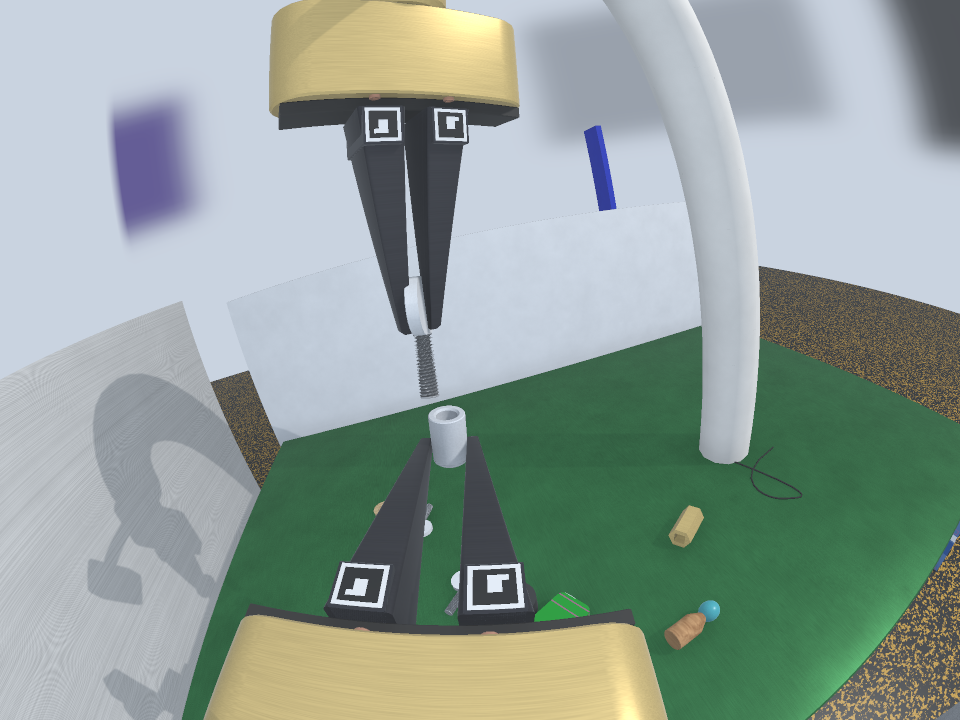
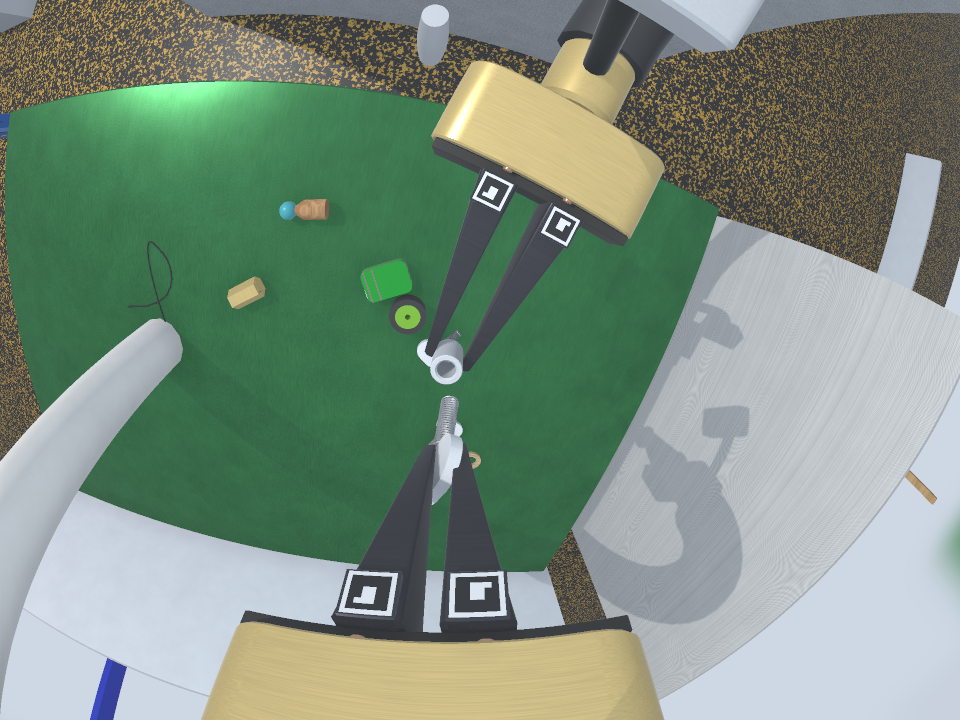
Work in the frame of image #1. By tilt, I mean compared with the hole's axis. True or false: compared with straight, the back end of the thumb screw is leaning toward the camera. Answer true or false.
false
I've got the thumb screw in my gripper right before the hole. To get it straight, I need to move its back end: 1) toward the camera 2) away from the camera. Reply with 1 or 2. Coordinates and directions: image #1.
1
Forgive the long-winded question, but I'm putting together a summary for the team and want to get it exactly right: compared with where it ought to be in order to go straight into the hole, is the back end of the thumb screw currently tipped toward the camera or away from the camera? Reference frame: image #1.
Away
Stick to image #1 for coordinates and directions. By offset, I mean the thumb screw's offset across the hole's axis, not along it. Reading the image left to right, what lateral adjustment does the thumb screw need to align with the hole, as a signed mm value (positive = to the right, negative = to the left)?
+7.1 mm
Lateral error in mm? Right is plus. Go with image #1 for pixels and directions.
-7.1 mm
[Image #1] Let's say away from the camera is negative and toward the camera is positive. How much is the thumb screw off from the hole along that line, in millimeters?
-16.8 mm
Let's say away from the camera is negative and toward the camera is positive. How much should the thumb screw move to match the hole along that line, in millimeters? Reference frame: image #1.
+16.8 mm
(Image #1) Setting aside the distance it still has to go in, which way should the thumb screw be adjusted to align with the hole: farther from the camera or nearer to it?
Nearer
